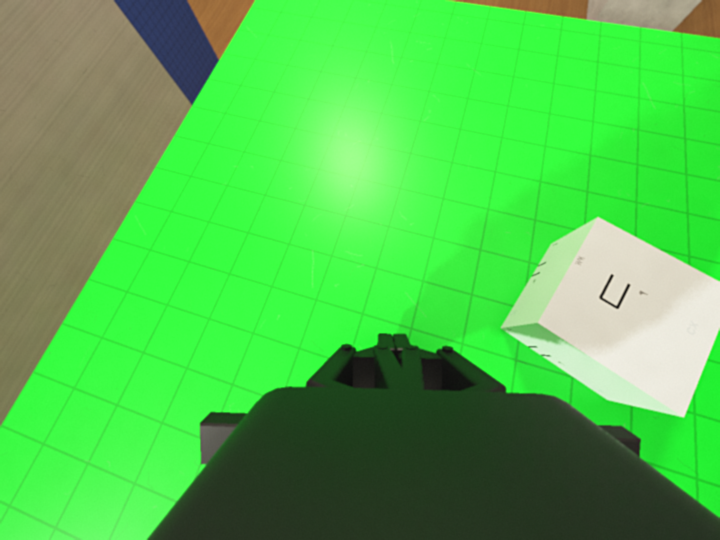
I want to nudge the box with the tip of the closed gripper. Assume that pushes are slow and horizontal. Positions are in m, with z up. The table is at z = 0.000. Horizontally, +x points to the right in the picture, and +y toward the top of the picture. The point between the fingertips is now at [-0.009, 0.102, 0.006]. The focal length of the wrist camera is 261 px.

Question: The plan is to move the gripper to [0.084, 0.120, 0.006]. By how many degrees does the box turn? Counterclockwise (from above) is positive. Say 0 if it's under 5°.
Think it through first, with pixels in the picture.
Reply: The push goes from [391, 354] to [569, 317].
In the picture, it goes mostly right.
The center of mass is at [602, 311]. Projected to the push's height, it's at [585, 314].
The push's line passes through the center of mass.
Pushing right, through the center of mass, slides it with almost no turn.
Answer: 0

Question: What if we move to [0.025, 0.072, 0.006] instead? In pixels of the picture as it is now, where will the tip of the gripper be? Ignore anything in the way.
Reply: [465, 421]

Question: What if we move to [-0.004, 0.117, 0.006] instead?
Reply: [400, 325]
